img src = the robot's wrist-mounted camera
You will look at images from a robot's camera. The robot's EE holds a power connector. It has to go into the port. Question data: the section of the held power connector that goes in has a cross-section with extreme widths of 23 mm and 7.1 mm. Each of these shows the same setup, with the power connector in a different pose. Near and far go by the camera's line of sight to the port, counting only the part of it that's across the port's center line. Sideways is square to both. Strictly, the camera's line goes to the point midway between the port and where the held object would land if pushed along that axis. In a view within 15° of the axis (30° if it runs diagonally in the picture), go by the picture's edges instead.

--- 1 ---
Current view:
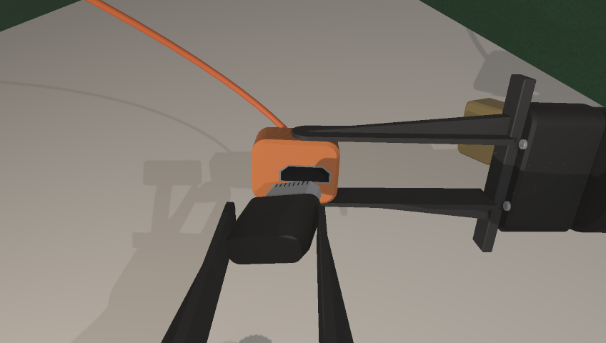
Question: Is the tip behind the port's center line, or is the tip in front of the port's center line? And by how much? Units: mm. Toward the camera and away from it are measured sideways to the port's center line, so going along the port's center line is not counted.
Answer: In front, 2.1 mm
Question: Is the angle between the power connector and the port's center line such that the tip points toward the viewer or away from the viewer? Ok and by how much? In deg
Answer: Away, 0.1 degrees

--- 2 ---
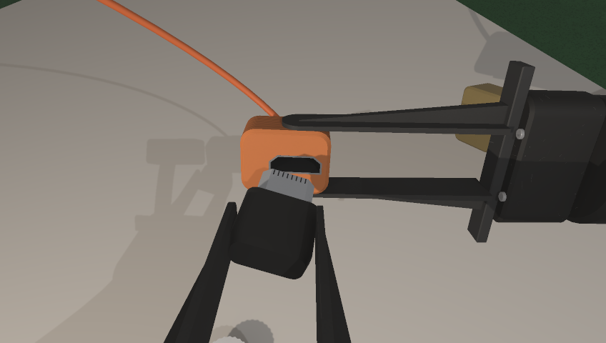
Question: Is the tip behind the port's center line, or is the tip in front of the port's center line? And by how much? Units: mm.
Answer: In front, 1.2 mm
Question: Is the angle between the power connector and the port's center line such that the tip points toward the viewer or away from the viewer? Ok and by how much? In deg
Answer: Toward, 8.2 degrees

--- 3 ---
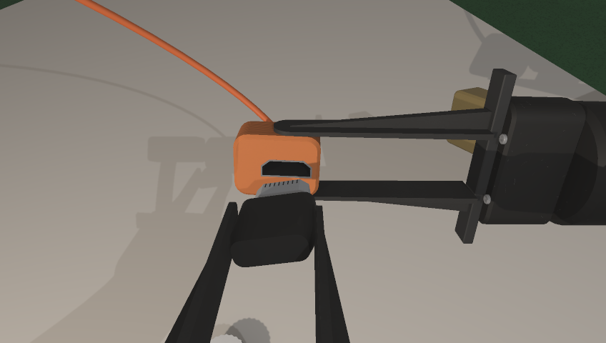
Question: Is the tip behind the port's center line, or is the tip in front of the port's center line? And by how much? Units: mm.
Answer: In front, 2.0 mm
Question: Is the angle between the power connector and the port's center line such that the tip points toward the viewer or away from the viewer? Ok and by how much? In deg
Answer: Away, 2.7 degrees

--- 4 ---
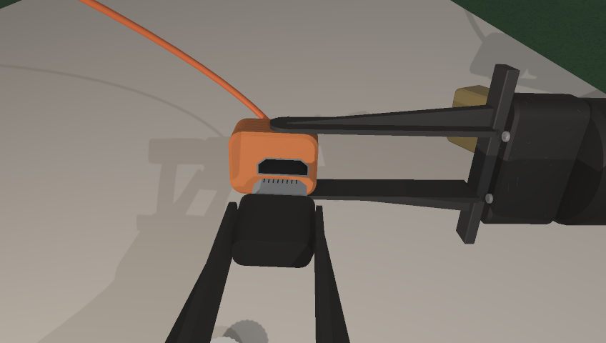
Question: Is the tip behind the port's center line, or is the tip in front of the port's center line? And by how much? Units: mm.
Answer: 0.0 mm
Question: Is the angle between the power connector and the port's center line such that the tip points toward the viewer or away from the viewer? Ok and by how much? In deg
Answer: 0.0 degrees

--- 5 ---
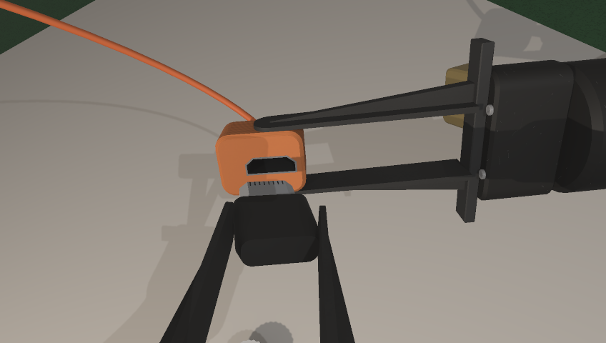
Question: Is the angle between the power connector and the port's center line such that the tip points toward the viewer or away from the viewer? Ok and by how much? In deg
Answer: Away, 4.3 degrees

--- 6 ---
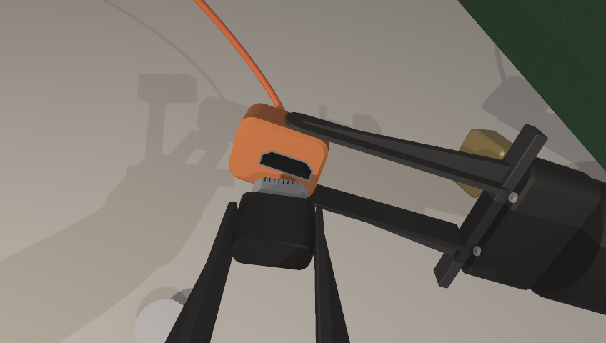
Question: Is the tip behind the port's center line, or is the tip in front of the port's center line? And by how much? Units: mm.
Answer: Behind, 4.1 mm
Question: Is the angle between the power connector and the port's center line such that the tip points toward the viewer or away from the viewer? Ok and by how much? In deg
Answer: Away, 3.2 degrees

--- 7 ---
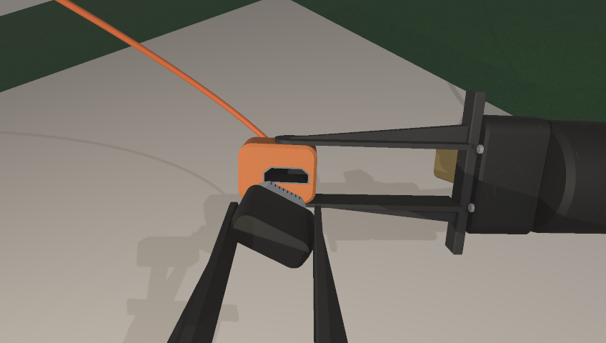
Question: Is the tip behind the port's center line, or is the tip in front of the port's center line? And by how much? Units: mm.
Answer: In front, 2.4 mm
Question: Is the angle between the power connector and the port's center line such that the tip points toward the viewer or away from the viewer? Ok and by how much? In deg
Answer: Toward, 0.6 degrees

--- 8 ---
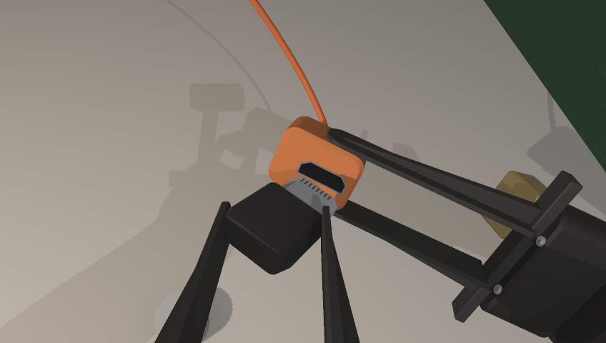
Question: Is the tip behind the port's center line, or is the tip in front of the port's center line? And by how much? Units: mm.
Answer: In front, 3.2 mm
